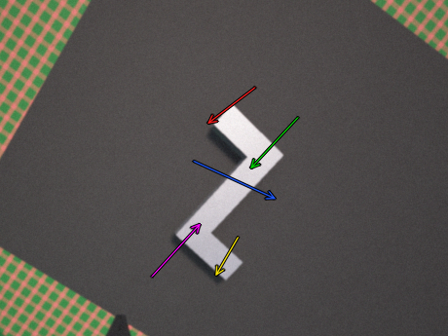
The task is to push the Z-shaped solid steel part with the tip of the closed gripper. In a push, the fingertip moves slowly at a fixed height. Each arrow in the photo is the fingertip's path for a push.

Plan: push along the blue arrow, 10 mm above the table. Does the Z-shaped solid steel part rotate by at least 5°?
Yes.

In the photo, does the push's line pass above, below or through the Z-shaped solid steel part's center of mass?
Above it

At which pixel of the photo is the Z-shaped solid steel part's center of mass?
[226, 195]

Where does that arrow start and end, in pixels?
From [193, 161] to [274, 198]
